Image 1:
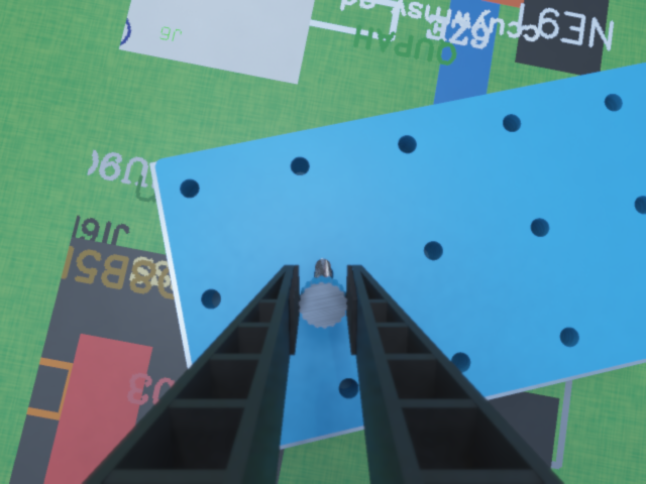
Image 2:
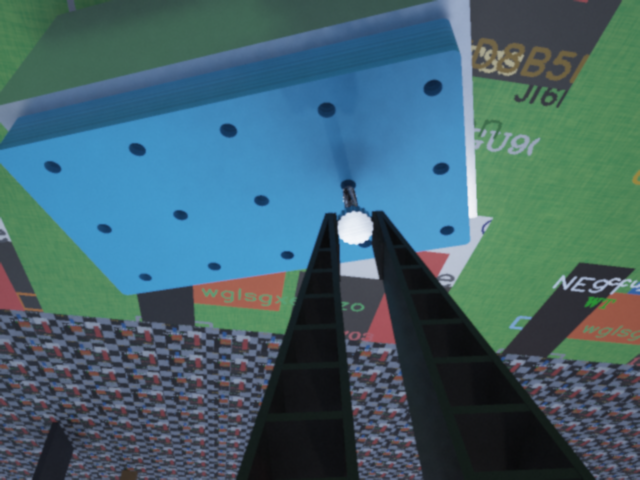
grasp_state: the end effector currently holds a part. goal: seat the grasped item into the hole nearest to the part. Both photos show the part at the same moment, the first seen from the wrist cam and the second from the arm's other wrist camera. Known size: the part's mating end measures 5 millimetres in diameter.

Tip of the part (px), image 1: (323, 265)
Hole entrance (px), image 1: (323, 274)
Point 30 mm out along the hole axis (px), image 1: (328, 267)
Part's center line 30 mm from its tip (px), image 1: (323, 302)
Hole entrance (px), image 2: (348, 185)
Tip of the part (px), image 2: (348, 192)
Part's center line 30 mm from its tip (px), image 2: (354, 225)
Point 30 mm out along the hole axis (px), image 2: (350, 245)
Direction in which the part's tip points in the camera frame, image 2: [-0.01, -0.45, 0.89]
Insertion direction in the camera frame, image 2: [0.01, -0.75, 0.66]
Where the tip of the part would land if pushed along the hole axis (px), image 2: (348, 190)
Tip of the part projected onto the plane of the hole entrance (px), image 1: (322, 266)
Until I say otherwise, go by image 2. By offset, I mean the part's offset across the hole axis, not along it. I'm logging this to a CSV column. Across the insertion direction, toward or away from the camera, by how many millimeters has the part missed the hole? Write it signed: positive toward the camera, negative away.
-2.6
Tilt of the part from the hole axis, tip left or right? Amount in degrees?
Left, 3°
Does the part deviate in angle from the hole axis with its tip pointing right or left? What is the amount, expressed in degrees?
Left, 3°
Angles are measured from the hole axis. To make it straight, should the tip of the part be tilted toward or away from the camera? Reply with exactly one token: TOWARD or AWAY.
TOWARD
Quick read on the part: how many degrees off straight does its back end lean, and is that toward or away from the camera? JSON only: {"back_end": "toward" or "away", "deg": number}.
{"back_end": "toward", "deg": 22}
